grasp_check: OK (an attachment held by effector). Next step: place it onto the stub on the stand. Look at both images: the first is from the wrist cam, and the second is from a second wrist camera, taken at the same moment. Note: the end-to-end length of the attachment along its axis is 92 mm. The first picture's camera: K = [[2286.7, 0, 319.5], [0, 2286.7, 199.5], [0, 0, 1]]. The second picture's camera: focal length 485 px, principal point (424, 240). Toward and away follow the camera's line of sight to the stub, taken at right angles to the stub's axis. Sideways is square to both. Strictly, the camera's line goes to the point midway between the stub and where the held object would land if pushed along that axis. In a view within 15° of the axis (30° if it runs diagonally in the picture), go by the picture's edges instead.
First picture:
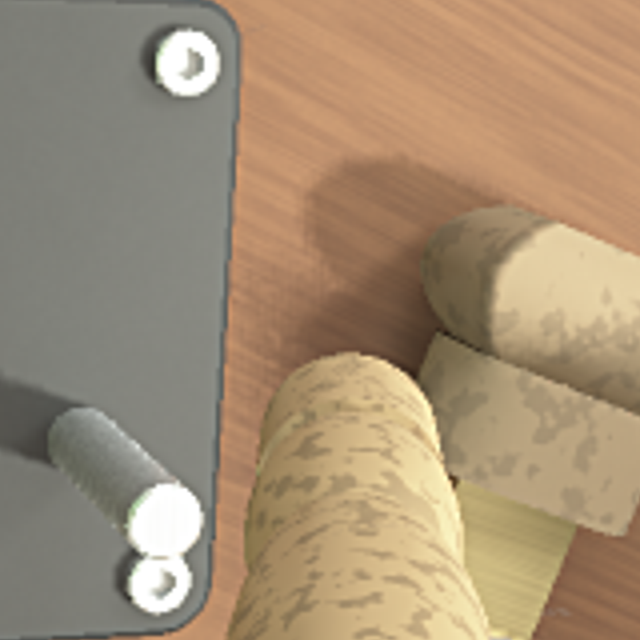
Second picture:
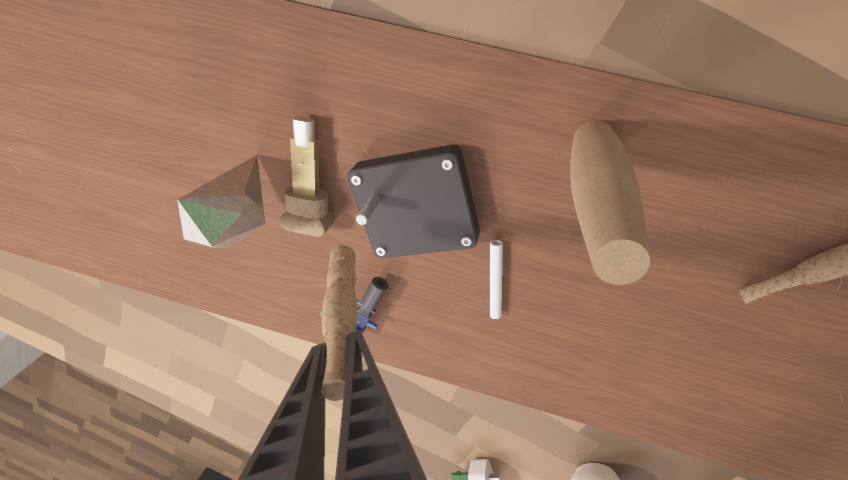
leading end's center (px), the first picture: (348, 439)
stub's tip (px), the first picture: (166, 524)
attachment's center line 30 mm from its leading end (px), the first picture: (354, 577)
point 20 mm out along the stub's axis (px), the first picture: (254, 610)
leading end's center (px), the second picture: (342, 256)
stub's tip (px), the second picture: (361, 220)
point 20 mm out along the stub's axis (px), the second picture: (346, 240)
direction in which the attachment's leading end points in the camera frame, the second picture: [-0.13, -0.42, 0.90]
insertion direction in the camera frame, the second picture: [0.22, -0.50, 0.84]
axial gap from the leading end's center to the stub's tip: 15.8 mm
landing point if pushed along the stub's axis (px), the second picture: (354, 239)
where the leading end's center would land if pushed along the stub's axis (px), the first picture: (270, 386)
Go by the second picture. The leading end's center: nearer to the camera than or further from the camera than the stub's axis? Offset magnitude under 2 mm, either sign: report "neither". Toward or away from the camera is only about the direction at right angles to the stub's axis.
further
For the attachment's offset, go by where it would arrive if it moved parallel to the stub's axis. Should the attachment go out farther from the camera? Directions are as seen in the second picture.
No
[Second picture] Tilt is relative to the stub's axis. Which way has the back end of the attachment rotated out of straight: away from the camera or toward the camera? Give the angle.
Toward the camera, 16°
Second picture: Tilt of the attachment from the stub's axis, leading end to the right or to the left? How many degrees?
left, 13°
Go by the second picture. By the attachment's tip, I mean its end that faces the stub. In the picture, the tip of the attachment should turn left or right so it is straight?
right
